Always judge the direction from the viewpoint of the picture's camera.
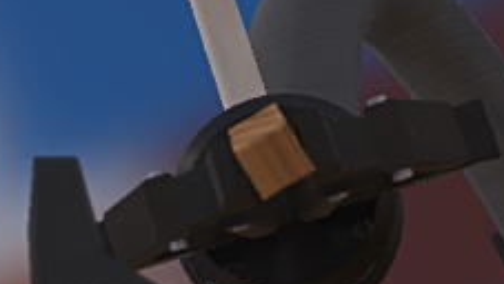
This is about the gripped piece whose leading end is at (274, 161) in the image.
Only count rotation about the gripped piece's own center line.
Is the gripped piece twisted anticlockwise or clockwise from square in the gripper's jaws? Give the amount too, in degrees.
13° anticlockwise
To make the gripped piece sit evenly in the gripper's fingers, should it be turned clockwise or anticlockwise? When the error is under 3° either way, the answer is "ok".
clockwise
